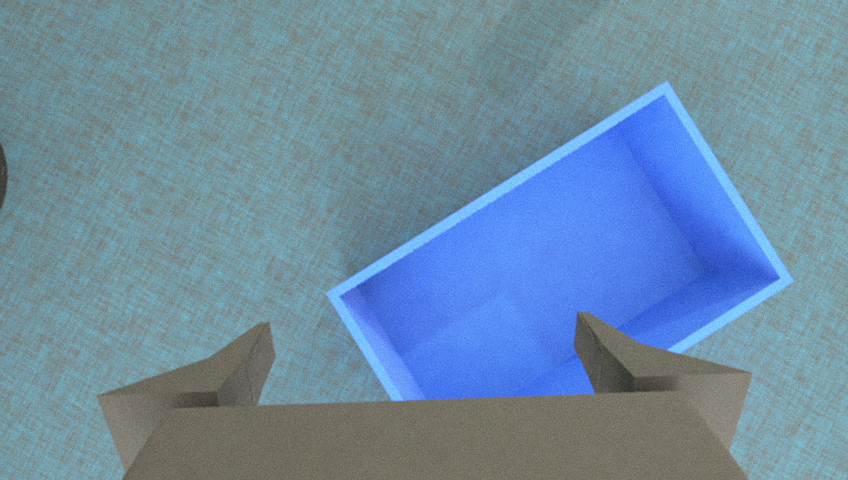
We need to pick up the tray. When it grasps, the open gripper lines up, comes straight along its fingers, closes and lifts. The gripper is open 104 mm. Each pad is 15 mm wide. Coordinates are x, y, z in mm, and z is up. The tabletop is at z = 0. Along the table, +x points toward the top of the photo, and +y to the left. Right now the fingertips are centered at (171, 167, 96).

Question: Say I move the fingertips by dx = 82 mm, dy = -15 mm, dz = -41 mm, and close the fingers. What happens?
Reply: A finger hits the tray on the way in.

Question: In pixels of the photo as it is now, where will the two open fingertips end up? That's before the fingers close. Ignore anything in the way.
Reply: (337, 129) and (578, 121)

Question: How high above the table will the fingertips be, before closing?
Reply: 54 mm

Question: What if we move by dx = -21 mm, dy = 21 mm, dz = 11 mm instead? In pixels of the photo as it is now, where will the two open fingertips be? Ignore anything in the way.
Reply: (196, 410) and (521, 398)
